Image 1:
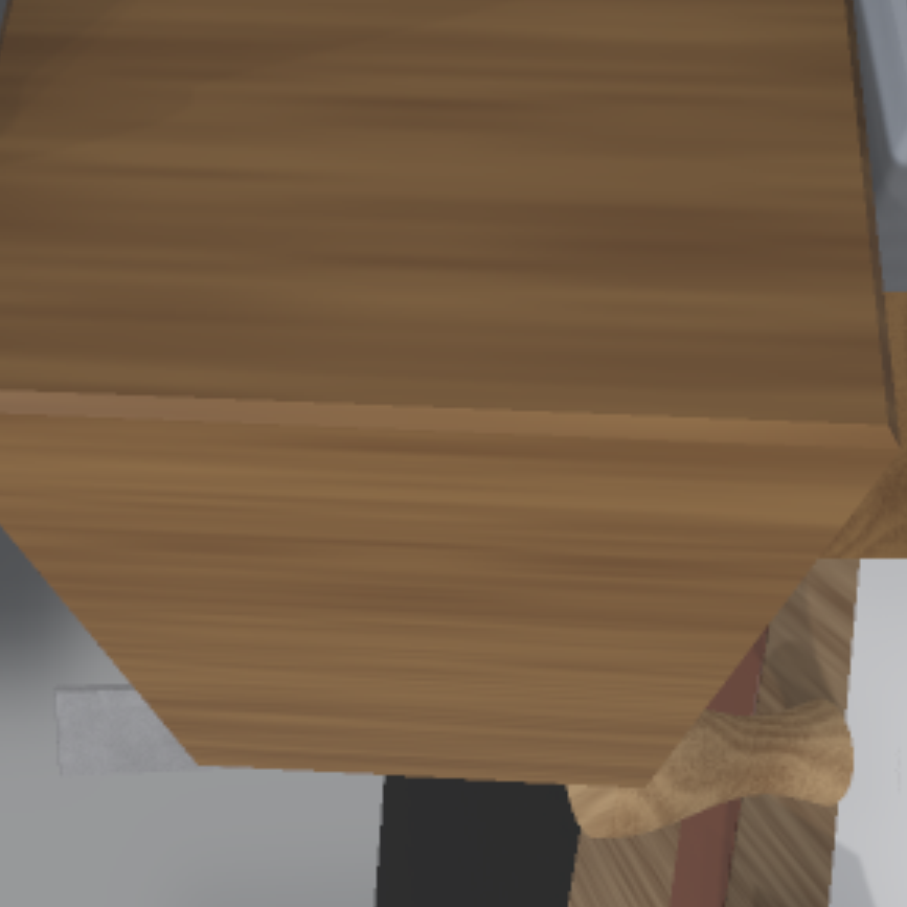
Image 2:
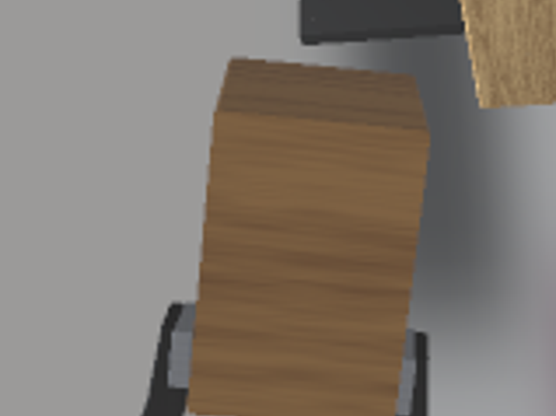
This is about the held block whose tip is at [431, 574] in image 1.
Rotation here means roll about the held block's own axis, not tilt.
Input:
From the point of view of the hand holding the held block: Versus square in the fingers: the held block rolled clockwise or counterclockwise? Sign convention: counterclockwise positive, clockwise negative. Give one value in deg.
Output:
-4
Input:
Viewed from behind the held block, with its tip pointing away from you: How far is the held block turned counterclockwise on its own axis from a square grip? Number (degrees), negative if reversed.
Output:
-4
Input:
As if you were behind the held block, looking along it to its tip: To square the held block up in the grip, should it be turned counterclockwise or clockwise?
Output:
counterclockwise
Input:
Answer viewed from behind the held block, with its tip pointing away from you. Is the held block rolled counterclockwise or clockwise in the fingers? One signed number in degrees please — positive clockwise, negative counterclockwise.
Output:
4
